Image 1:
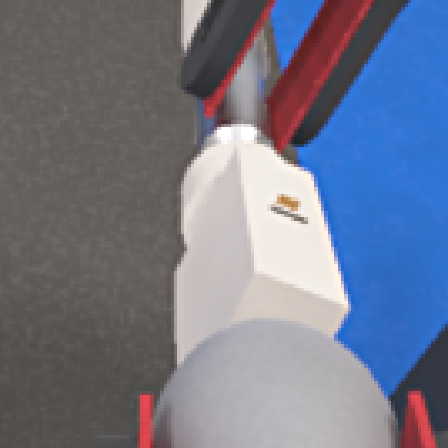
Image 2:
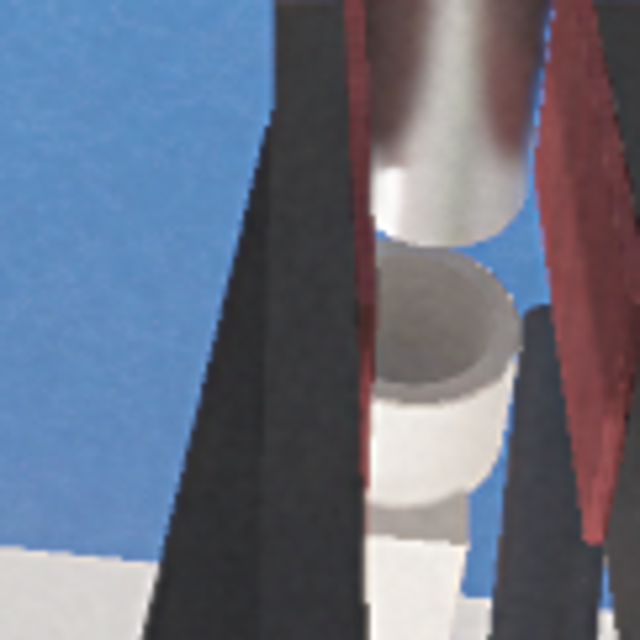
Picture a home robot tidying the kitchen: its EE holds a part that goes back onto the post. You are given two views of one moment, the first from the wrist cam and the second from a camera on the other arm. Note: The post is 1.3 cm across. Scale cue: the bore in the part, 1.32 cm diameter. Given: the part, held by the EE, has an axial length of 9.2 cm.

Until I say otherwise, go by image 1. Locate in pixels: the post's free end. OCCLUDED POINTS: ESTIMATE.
(236, 167)
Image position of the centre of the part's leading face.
(237, 193)
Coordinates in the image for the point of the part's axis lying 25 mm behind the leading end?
(246, 263)
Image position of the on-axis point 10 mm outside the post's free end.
(239, 197)
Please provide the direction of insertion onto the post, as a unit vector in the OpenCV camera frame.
[0.01, -0.64, 0.77]
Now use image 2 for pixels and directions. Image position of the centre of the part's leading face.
(408, 317)
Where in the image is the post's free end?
(436, 194)
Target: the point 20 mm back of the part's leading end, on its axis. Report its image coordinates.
(387, 477)
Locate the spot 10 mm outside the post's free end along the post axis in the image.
(429, 277)
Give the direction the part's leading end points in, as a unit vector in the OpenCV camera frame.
[0.05, -0.78, -0.62]
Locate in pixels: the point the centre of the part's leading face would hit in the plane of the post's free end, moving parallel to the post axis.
(415, 212)
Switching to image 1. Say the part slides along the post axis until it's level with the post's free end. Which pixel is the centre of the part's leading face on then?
(233, 154)
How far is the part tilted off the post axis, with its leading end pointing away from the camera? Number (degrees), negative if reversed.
6
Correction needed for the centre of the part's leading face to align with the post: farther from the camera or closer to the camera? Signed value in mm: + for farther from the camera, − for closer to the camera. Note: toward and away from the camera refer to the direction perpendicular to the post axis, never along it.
2.3
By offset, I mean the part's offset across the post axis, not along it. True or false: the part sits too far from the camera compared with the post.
False
